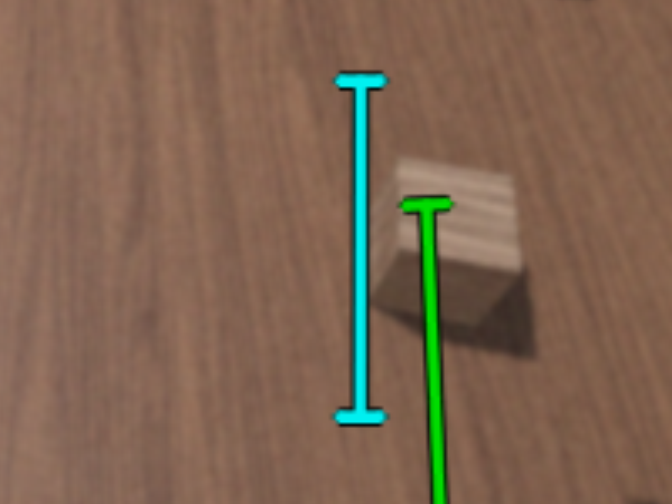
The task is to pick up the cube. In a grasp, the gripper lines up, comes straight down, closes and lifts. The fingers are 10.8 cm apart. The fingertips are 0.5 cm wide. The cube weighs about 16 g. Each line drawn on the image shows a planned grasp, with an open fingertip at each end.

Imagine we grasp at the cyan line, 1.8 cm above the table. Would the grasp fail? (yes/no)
yes
